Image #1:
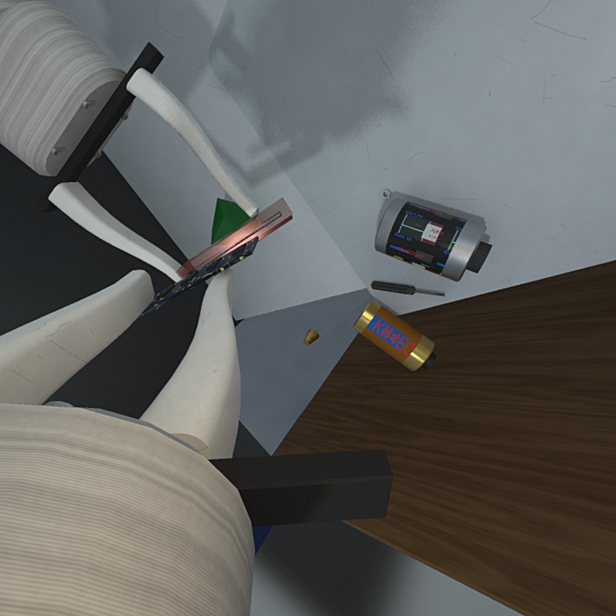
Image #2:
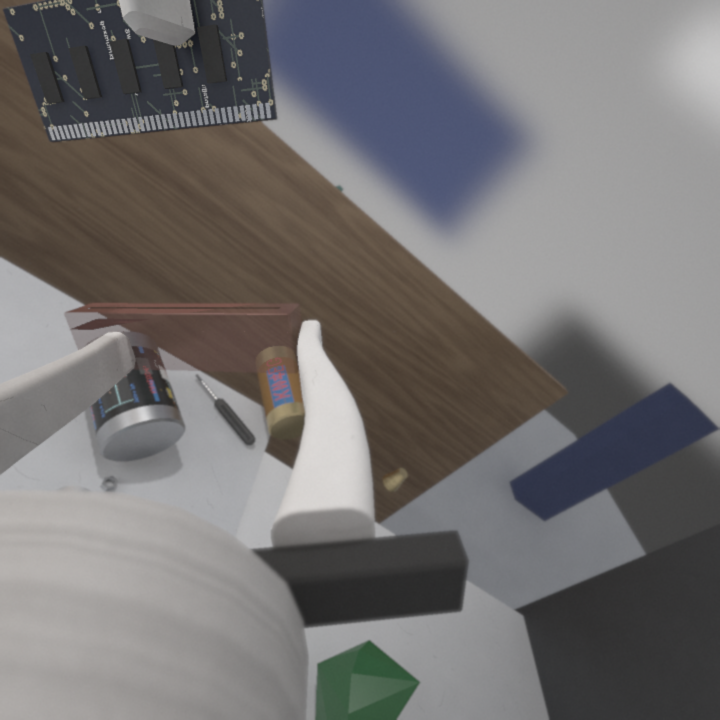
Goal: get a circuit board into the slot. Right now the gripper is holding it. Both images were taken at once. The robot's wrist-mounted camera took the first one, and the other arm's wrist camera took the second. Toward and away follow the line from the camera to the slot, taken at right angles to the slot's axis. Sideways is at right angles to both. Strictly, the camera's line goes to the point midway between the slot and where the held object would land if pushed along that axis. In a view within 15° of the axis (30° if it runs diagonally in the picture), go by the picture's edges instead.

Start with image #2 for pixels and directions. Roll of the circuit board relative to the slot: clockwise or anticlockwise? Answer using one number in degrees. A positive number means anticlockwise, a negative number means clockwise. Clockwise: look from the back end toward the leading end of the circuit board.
-3
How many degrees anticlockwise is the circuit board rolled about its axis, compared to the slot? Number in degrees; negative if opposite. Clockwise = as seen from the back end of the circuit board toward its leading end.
-3
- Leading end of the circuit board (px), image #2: (156, 131)
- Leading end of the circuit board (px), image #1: (194, 274)
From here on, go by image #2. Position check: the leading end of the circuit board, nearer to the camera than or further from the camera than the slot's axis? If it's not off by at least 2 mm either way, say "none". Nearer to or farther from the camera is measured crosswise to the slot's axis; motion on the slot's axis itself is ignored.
Nearer
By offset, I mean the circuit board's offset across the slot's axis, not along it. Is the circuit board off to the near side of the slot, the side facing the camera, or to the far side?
near
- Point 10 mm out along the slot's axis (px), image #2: (174, 282)
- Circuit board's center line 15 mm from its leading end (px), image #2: (141, 71)
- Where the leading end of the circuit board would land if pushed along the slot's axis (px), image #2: (198, 311)
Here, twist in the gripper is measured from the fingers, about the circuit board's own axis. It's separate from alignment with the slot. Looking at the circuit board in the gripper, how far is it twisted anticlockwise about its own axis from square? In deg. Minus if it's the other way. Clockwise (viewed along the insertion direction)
28
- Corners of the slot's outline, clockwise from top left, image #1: (187, 273), (278, 213), (280, 216), (189, 276)
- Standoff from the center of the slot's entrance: 58.0 mm
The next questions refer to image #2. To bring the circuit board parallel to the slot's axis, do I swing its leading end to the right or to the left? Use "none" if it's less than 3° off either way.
none
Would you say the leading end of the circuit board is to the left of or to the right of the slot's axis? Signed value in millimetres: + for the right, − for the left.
5.5
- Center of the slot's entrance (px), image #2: (181, 307)
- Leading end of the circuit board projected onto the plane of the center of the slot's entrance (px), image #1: (217, 248)
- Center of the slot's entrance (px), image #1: (232, 245)
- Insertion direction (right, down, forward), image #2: [0.04, 0.91, 0.42]
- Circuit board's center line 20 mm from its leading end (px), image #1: (182, 286)
